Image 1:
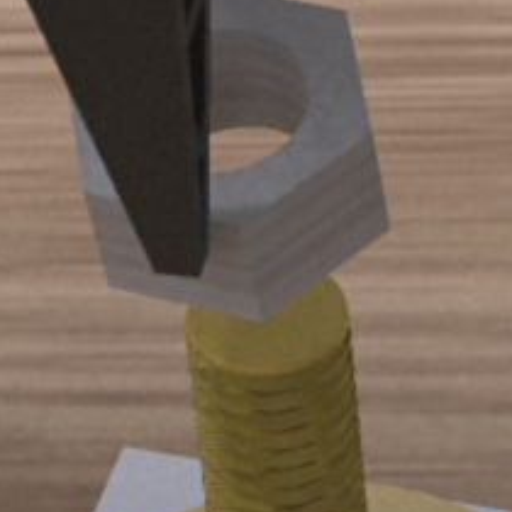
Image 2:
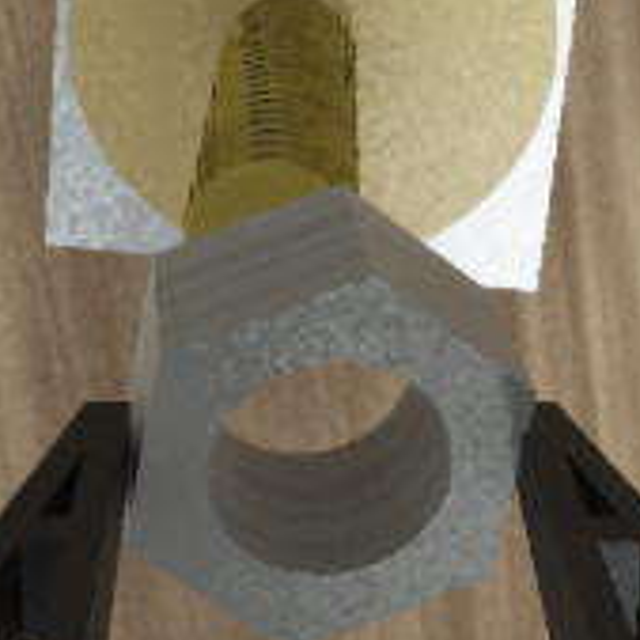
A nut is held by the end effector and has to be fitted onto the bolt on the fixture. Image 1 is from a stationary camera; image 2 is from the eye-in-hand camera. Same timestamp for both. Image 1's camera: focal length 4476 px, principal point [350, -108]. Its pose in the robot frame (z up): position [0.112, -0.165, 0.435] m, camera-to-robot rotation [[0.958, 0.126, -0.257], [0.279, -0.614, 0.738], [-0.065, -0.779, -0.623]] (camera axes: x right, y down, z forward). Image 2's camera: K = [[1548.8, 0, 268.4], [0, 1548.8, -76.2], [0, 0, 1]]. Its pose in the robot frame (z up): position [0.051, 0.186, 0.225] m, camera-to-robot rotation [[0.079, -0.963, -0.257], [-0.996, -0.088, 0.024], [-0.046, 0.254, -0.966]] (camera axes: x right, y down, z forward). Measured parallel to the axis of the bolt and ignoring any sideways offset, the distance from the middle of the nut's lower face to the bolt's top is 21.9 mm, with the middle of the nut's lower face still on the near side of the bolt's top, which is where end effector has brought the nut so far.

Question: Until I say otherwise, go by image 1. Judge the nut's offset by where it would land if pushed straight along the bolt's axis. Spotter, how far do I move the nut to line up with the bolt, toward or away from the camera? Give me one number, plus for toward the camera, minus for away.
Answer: -4 mm
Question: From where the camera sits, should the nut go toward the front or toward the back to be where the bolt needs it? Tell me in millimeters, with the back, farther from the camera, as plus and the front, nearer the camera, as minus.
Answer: +4 mm
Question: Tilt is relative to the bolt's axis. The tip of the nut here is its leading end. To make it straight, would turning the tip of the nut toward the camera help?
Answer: Yes
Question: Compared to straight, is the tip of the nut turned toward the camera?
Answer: No
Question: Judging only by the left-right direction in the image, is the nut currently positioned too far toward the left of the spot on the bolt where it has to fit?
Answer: Yes
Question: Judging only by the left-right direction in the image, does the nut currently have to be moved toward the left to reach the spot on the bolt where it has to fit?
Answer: No
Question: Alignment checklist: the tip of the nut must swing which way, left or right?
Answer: left
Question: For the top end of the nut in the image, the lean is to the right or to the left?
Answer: left
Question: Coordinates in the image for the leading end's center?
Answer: [239, 197]
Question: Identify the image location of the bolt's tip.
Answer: [265, 311]
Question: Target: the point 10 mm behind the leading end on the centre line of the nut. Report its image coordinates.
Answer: [226, 140]
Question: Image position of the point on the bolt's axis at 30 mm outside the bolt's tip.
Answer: [245, 119]
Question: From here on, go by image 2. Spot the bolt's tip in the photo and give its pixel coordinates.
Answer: [270, 247]
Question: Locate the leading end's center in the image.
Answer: [306, 358]
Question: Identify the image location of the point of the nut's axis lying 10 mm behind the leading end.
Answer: [319, 421]
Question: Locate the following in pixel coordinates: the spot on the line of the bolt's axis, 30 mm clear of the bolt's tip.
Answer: [255, 400]
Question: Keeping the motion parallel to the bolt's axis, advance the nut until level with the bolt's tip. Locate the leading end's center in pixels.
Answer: [310, 252]
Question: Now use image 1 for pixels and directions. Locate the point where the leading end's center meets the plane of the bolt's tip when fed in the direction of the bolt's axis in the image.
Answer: [254, 336]
